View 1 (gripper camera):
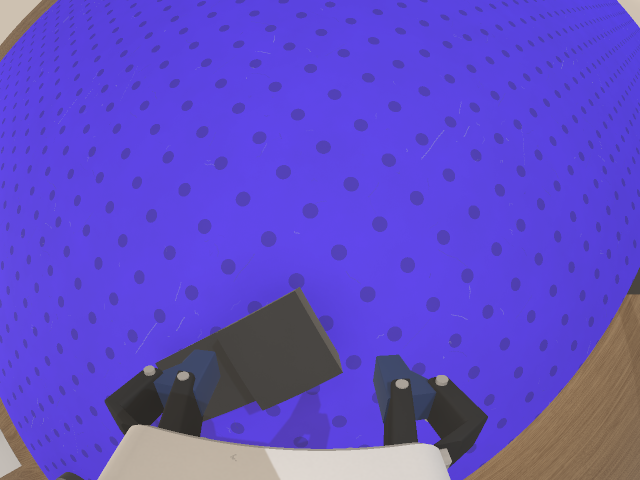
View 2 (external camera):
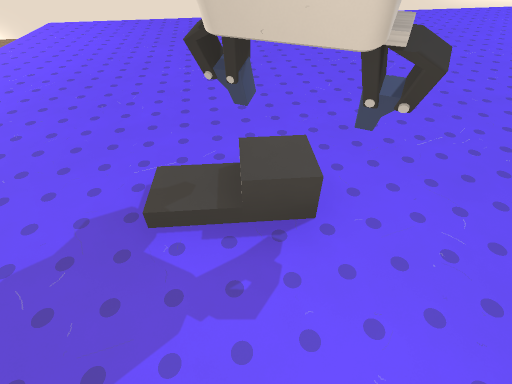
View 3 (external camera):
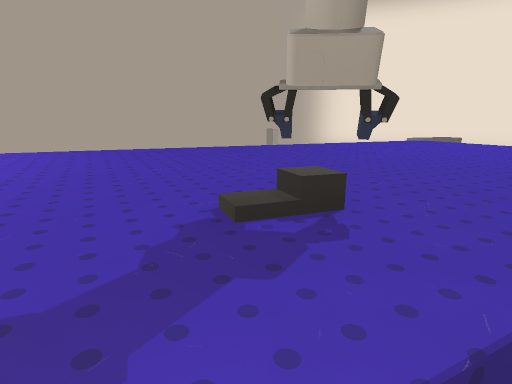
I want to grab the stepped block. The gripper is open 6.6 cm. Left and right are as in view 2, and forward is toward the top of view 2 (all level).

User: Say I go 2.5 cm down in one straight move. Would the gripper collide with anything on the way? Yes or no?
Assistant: No
